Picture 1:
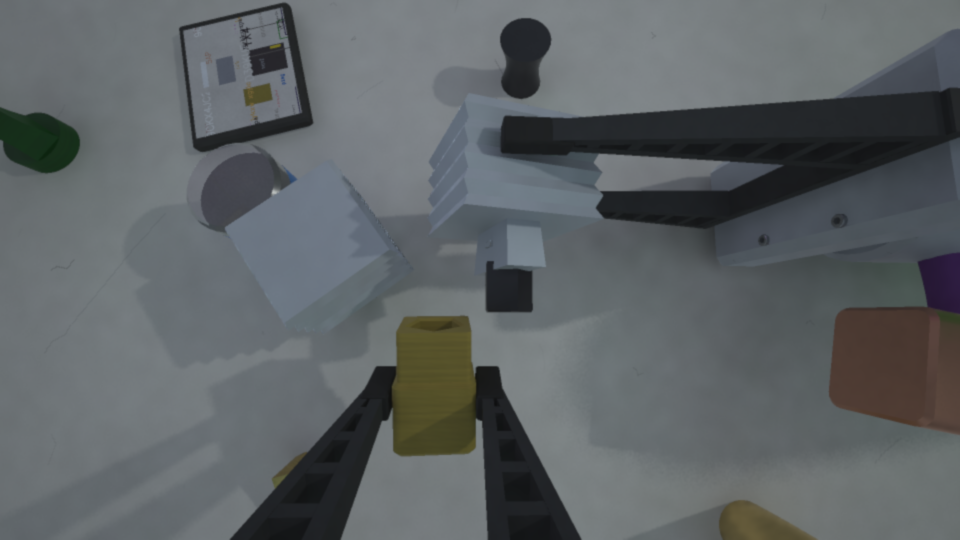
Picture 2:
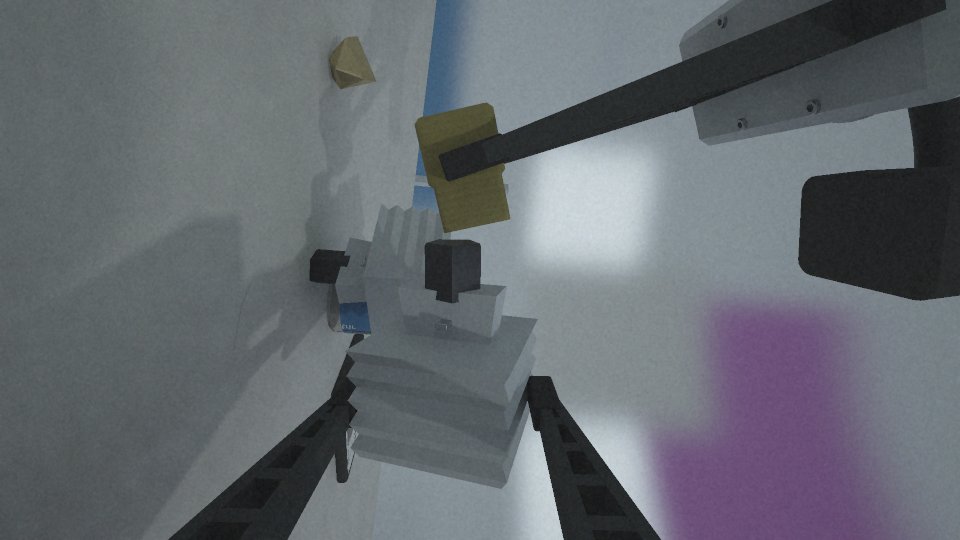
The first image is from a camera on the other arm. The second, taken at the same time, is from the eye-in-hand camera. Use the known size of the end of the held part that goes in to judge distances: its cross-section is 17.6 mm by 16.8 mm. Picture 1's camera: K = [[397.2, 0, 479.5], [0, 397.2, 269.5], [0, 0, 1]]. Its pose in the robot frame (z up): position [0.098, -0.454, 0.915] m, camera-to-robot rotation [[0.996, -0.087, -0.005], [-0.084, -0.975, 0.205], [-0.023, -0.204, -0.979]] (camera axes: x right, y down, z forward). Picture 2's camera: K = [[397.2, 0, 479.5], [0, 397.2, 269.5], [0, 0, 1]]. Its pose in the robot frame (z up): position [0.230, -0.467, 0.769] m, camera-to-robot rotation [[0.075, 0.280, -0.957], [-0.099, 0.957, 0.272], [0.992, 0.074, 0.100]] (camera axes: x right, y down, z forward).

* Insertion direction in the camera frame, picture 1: [0.00, 1.00, 0.10]
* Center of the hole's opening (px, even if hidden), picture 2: (477, 223)
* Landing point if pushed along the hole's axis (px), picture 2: (451, 235)
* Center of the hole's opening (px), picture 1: (435, 323)
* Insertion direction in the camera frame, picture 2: [-0.21, -0.96, -0.20]
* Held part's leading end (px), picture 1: (507, 312)
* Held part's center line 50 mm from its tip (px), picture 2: (453, 386)

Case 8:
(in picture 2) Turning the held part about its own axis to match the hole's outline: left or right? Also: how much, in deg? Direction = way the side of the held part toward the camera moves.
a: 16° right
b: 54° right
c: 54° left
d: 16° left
a

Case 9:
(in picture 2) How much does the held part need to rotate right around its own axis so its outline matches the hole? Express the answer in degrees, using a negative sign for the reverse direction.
16
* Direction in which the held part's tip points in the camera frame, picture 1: [0.00, 0.99, -0.13]
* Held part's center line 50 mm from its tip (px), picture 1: (506, 178)
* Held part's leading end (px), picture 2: (453, 242)
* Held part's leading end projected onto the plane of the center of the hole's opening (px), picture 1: (507, 317)
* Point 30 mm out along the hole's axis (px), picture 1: (434, 233)

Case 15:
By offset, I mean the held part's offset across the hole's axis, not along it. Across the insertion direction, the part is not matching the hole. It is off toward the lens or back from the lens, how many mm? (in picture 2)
Toward the lens, 24.8 mm.

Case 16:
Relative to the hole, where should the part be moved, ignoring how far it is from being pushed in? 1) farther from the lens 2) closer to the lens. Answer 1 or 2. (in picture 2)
1

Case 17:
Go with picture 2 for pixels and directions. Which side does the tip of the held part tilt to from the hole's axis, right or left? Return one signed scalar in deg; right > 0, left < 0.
13
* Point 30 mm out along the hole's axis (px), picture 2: (493, 297)

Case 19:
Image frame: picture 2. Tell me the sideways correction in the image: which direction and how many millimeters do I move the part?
Right, 9.6 mm

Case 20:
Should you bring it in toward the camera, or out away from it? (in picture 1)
In toward the camera

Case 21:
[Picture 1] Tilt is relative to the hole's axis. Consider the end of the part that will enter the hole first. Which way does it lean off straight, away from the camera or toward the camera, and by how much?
Toward the camera, 13°

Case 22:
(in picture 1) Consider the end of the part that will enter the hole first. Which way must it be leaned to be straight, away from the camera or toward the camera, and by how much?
Away from the camera, 13°
